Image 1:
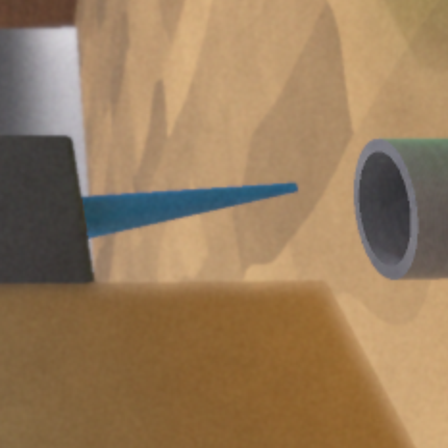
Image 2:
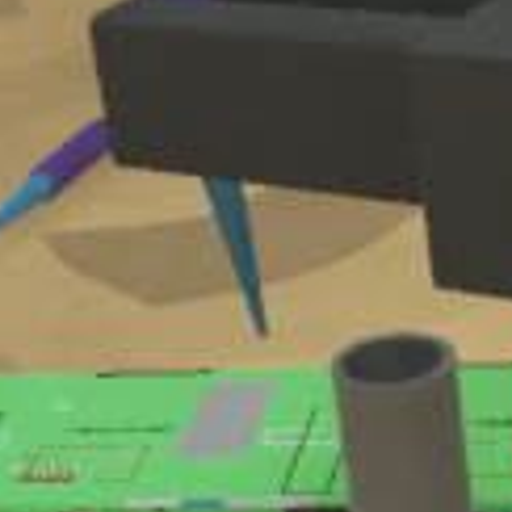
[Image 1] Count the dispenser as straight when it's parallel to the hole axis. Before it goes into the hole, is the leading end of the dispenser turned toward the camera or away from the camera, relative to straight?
toward
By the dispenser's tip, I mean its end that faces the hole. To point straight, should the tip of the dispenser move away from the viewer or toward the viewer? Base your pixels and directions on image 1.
away
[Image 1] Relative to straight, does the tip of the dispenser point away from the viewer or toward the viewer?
toward
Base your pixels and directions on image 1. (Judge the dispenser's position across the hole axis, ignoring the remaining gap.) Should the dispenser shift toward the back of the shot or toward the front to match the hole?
Toward the front
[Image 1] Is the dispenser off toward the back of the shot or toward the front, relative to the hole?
Toward the back
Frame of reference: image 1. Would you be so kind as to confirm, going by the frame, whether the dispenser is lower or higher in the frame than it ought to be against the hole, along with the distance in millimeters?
Higher, 2.8 mm
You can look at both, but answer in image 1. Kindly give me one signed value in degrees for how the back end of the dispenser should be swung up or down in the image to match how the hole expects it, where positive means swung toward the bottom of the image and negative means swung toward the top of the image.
-7°
